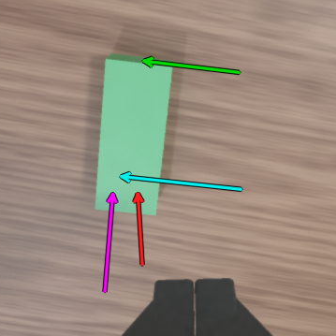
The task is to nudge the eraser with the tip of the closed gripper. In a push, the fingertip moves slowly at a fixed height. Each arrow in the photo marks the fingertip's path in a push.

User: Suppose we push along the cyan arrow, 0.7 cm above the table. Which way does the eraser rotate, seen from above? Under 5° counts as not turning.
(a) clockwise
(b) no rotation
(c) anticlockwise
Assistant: a
